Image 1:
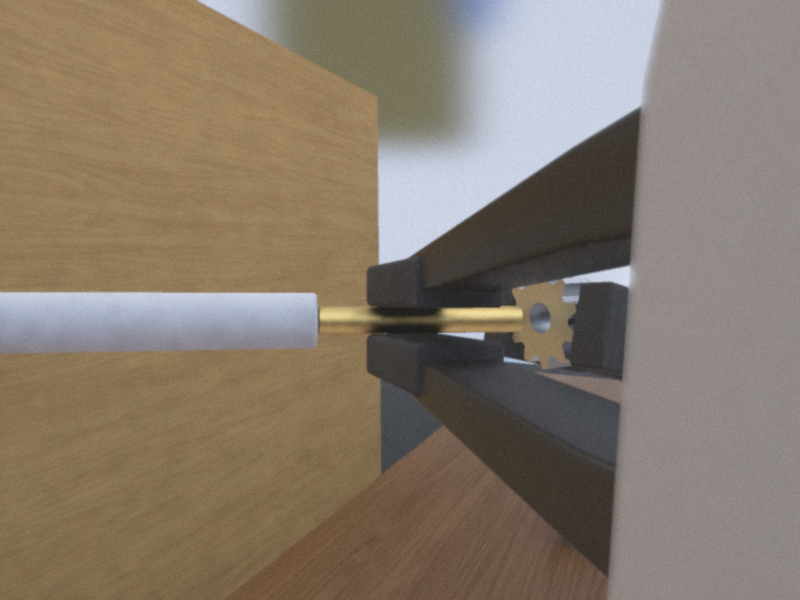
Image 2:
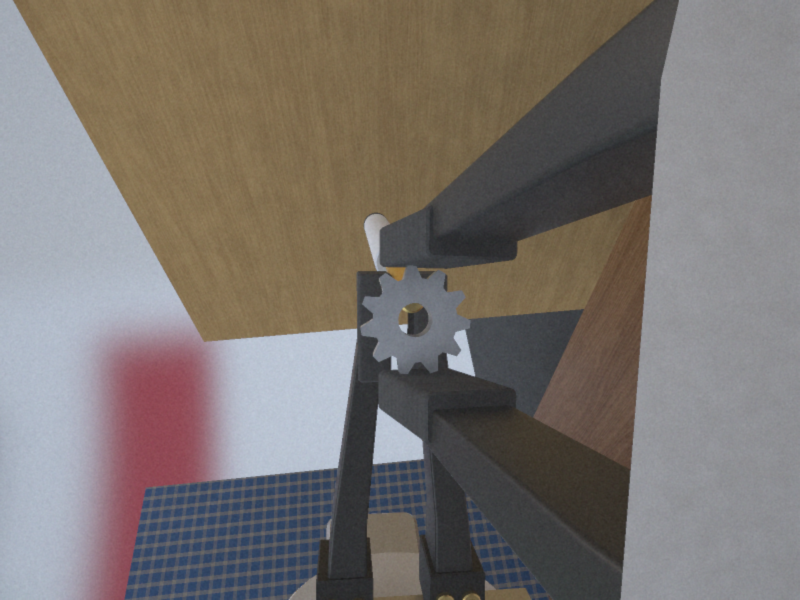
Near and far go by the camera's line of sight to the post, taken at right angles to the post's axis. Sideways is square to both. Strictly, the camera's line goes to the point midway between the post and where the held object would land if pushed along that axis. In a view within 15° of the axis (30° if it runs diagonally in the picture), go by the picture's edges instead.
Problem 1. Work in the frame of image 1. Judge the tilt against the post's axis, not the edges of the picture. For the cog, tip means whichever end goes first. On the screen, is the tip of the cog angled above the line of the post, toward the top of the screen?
No

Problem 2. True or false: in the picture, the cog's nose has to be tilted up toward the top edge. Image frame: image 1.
True

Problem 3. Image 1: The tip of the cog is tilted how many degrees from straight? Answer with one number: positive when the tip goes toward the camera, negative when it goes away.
+15°

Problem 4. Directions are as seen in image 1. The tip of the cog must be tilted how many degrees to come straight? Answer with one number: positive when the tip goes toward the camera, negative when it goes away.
-15°

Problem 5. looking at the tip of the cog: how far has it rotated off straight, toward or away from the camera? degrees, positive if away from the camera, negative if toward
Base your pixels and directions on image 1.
-15°

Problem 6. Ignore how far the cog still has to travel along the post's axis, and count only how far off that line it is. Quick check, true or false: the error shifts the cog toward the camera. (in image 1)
True
